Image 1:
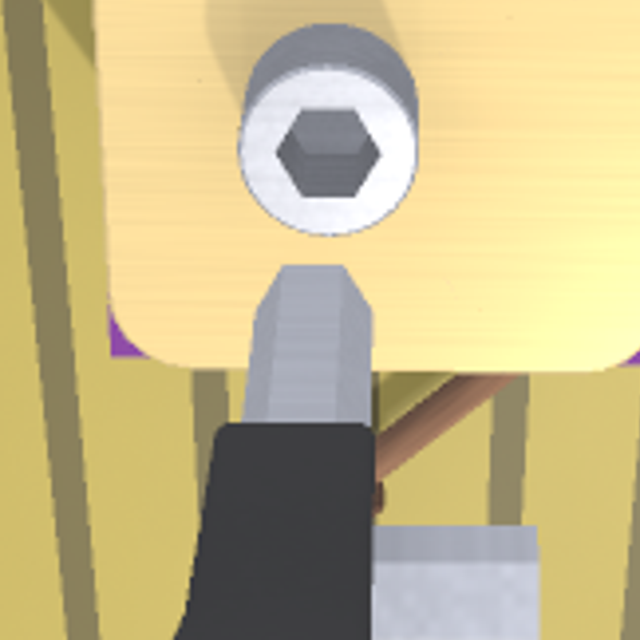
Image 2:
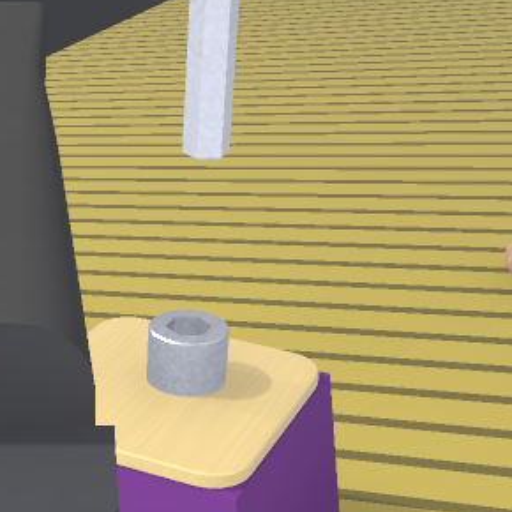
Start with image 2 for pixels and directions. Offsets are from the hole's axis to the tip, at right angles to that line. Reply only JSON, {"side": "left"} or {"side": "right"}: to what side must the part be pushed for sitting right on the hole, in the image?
{"side": "left"}
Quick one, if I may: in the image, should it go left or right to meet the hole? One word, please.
left
